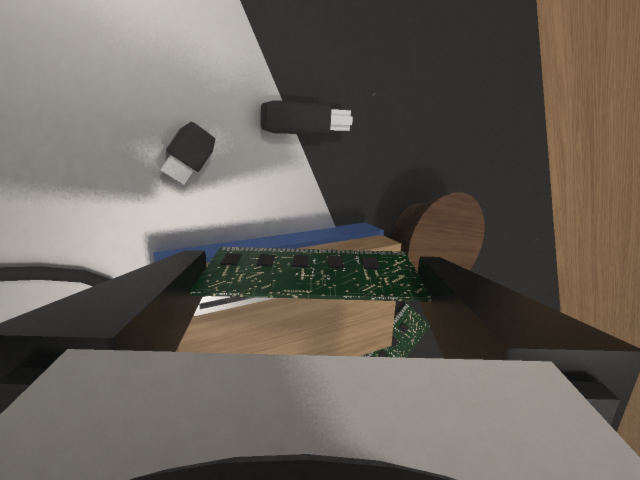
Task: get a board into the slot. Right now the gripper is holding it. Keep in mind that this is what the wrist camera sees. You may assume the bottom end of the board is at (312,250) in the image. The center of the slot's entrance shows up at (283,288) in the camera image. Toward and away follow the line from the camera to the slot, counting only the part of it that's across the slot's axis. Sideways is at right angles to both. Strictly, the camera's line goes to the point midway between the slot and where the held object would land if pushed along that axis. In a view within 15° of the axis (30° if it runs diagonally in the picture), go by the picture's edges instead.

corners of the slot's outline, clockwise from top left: (203,303), (349,273), (348,276), (203,307)
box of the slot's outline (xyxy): [203, 273, 349, 307]
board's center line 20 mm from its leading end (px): (312,269)
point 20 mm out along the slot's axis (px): (300,306)
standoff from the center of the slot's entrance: 20.5 mm
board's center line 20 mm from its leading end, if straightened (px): (336,266)
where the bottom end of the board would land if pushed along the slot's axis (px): (293,237)
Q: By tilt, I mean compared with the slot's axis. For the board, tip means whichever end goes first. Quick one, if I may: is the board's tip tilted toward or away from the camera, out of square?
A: Away
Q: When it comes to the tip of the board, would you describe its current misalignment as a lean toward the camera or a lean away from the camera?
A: Away
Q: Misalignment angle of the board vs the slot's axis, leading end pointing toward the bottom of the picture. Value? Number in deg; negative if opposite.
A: -21
